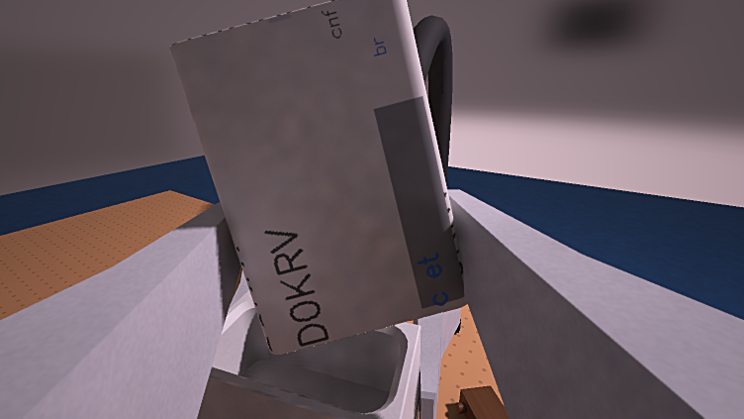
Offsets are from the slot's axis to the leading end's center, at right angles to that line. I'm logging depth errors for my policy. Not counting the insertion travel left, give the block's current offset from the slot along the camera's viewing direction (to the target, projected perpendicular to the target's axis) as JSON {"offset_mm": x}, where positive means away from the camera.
{"offset_mm": -7.2}
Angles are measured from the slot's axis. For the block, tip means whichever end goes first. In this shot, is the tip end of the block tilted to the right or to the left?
It's tilted to the right.
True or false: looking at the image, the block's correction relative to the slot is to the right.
False
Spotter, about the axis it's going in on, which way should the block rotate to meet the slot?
Clockwise
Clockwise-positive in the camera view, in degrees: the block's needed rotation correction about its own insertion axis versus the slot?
23°
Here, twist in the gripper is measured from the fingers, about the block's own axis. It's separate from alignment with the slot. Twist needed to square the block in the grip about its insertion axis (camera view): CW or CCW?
CW
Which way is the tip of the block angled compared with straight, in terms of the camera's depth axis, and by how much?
Toward the camera, 5°
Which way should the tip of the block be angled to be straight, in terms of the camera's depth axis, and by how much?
Away from the camera, 5°
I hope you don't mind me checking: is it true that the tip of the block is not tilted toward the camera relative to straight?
No
